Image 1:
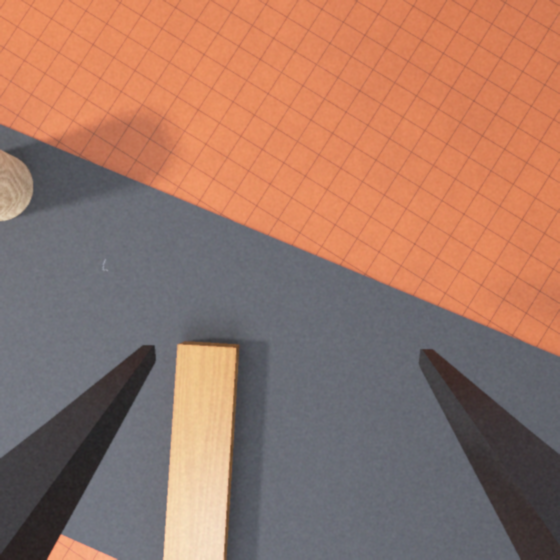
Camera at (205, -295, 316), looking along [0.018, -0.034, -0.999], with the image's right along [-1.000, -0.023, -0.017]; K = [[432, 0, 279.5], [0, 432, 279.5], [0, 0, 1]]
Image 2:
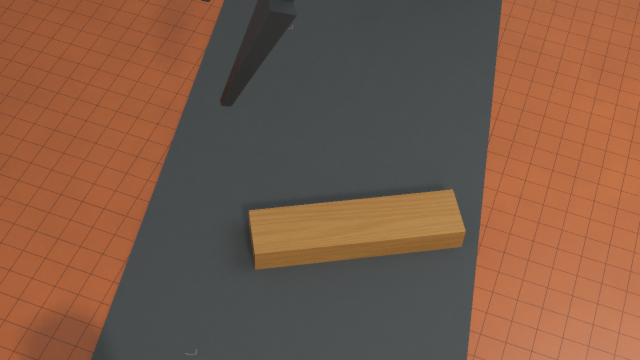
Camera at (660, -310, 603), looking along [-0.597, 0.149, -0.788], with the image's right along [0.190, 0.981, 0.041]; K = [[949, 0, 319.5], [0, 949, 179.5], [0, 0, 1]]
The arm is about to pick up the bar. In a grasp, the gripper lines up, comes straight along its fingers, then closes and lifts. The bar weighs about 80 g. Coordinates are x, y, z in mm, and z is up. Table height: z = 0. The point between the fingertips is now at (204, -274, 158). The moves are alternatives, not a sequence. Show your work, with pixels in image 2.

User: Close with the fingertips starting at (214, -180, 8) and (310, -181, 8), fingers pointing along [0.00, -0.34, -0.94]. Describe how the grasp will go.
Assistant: Open fingertips: (342, 182) and (368, 284)
Their height above the table: 8 mm
Way in: clear.
The fingers overlap it by 15 mm from their tips.
Width at the pads: 39 mm
Once gripped, the pads press on it head-on.
Weight: about 80 g
Center of mass: (355, 228)
The pads can hold that.
Answer: It's held firmly, and lifts cleanly.

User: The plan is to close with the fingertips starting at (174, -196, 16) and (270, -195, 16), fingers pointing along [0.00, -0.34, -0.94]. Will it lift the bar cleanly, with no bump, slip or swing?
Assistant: Open fingertips: (313, 140) and (338, 236)
Their height above the table: 16 mm
Way in: a finger hits the bar at (345, 235).
Answer: No

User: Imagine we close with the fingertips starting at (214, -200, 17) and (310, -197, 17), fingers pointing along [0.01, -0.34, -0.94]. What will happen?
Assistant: Open fingertips: (317, 178) and (347, 281)
Their height above the table: 17 mm
Way in: clear.
The fingers overlap it by 5 mm from their tips.
Width at the pads: 40 mm
Once gripped, the pads press on it head-on.
Weight: about 80 g
Center of mass: (355, 228)
The pads can hold that.
Answer: It's held firmly, and lifts cleanly.

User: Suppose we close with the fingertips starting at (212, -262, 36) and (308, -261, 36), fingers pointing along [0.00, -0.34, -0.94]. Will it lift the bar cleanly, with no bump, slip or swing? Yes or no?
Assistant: Open fingertips: (238, 171) and (259, 277)
Their height above the table: 36 mm
Way in: clear.
Between the pads: nothing. They close 41 mm to the side of it.
Answer: No

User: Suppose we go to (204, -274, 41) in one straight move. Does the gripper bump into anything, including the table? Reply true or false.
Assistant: Path of the gripper's tip: (214, 49) to (221, 161)
Height above the table: 158 mm to 41 mm
Nothing is in the way.
Answer: false
